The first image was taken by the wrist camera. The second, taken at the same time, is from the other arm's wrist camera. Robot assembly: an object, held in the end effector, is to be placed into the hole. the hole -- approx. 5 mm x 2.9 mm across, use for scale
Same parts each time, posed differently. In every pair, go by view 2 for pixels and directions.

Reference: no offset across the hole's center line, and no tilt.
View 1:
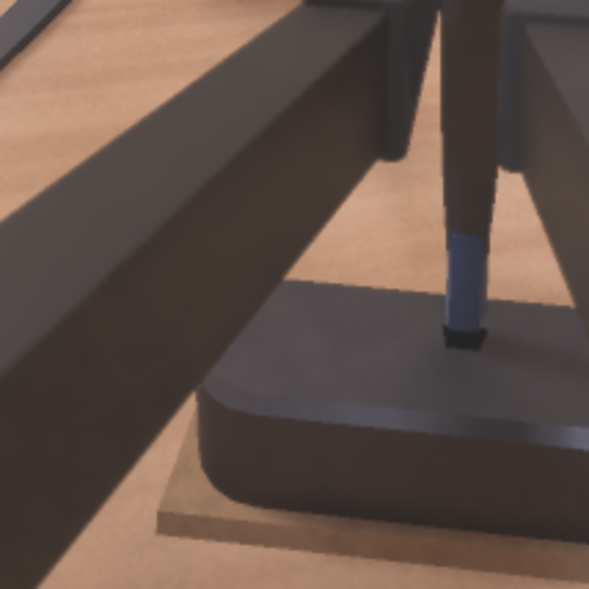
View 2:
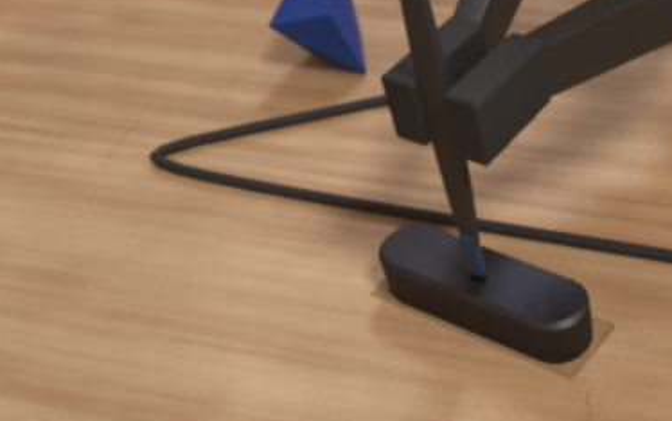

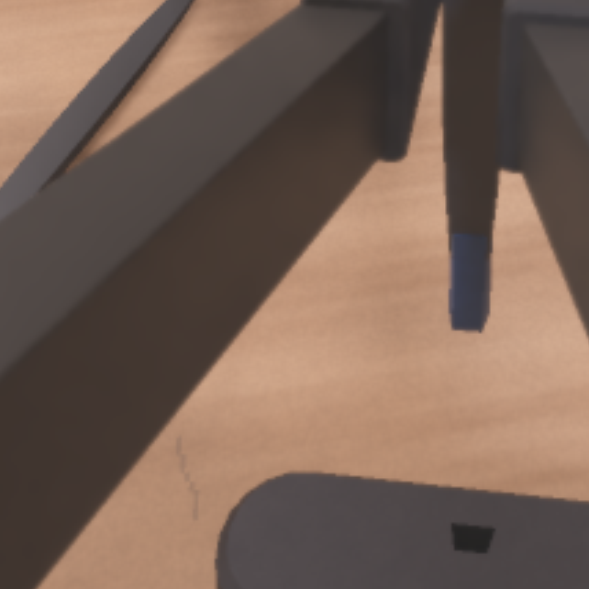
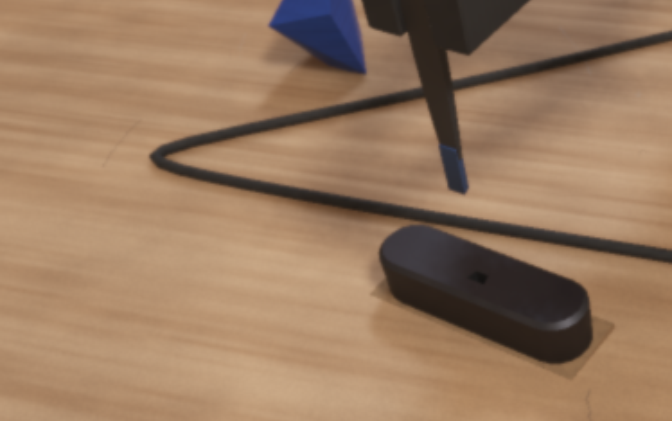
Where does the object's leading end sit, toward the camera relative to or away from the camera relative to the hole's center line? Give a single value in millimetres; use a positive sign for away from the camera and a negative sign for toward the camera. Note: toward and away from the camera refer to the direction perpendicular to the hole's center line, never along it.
-1.8

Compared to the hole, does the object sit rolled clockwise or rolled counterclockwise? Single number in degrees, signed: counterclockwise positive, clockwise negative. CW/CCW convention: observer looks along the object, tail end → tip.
0

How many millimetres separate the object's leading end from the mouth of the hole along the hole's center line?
28.4 mm

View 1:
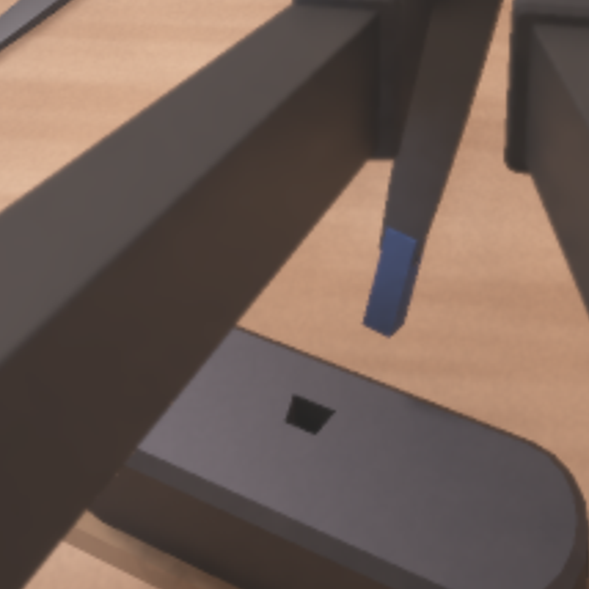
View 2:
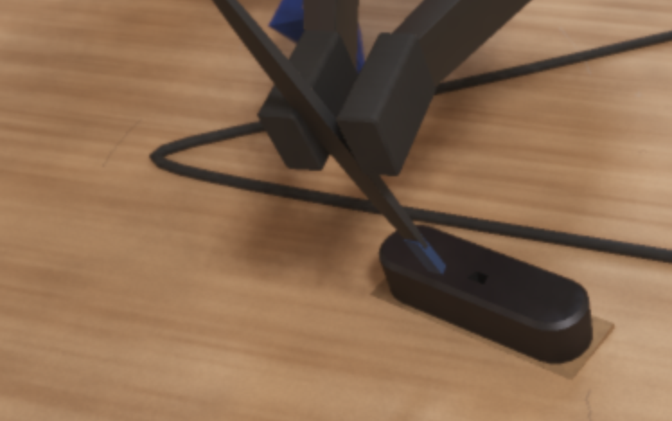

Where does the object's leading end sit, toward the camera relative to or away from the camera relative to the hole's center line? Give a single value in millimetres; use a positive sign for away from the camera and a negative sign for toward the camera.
-1.4

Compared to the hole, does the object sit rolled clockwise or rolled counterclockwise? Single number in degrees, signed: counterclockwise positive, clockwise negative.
1

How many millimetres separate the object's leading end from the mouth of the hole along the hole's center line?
7.0 mm

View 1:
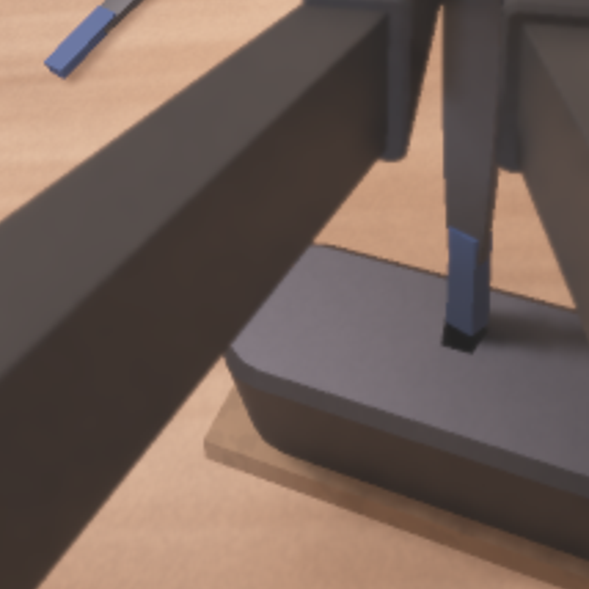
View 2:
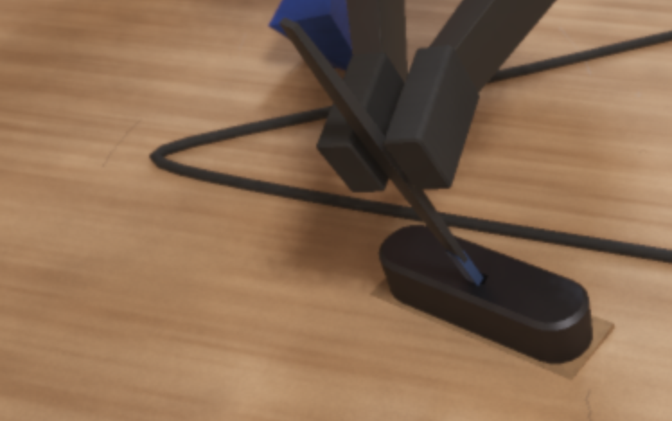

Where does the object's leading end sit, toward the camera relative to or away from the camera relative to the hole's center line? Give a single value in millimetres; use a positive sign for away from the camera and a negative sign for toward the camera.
-0.9

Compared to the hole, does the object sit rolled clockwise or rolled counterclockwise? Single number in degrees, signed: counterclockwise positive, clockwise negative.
-11

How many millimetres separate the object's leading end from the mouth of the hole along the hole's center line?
0.6 mm

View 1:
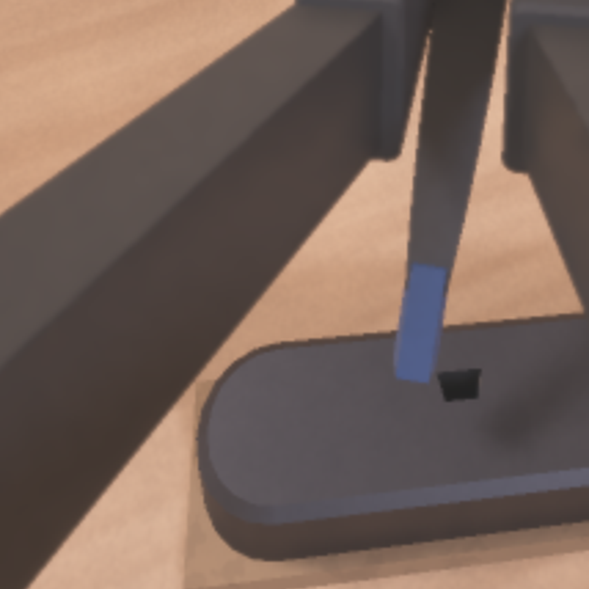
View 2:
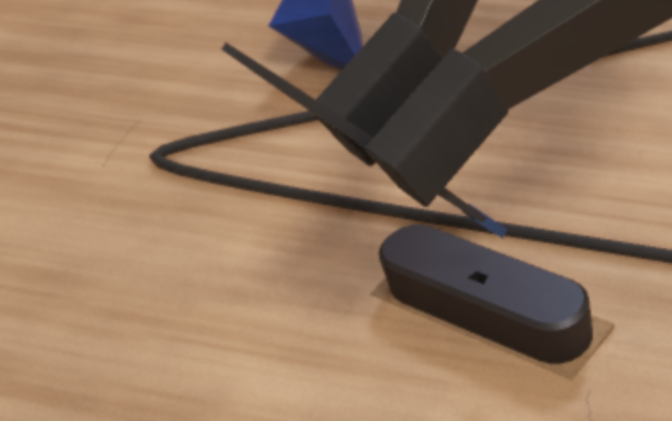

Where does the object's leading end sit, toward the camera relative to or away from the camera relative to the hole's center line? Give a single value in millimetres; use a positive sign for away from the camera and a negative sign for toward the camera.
-1.6

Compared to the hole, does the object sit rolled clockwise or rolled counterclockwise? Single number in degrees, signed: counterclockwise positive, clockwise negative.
-14

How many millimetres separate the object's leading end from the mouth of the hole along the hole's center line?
14.5 mm
